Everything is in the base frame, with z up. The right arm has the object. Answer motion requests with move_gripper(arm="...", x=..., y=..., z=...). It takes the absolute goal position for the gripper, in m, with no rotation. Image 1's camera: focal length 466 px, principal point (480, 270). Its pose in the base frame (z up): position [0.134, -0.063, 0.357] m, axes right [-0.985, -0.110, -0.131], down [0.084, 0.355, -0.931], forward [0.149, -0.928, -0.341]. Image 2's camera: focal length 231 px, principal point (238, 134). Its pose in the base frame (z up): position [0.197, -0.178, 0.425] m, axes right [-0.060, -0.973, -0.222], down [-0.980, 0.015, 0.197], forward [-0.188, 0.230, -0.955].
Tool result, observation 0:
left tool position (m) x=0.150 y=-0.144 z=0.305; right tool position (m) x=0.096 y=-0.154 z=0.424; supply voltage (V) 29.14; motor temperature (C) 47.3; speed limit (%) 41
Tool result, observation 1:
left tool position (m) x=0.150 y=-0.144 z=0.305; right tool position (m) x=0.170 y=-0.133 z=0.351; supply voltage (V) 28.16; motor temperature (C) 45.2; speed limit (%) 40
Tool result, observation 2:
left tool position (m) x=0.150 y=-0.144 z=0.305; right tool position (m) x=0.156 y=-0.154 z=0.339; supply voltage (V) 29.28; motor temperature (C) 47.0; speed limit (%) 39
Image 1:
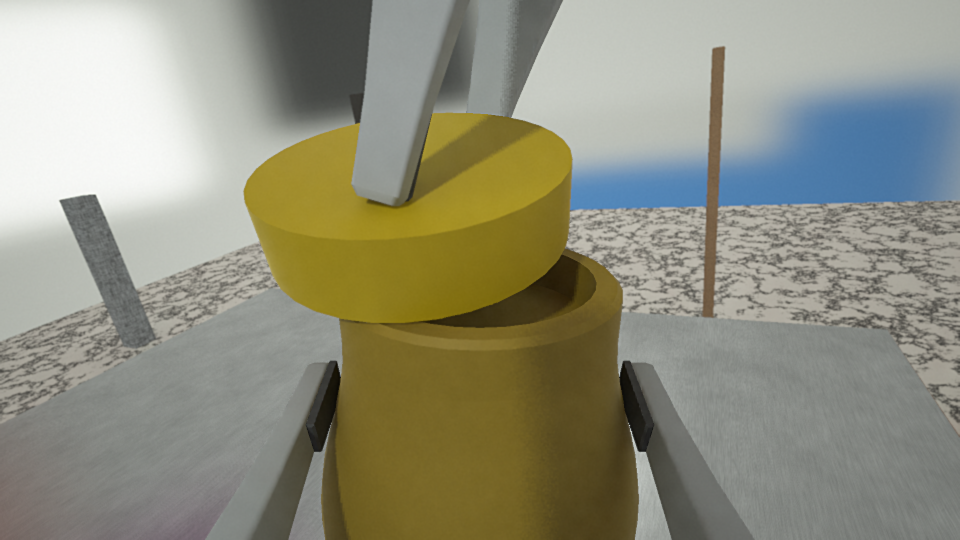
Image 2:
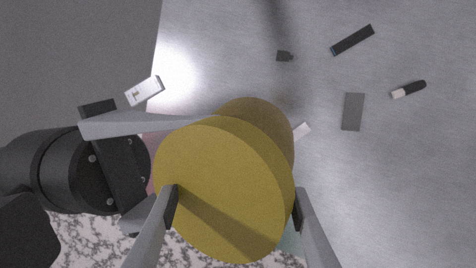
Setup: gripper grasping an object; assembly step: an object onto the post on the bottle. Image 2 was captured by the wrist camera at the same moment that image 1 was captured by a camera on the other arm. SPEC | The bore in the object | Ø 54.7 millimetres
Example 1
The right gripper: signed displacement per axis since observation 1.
x=-0.014 y=-0.021 z=-0.012
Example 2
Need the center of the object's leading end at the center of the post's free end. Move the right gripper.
move_gripper(arm="right", x=0.145, y=-0.148, z=0.330)
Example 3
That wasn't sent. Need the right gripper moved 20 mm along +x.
move_gripper(arm="right", x=0.176, y=-0.154, z=0.339)
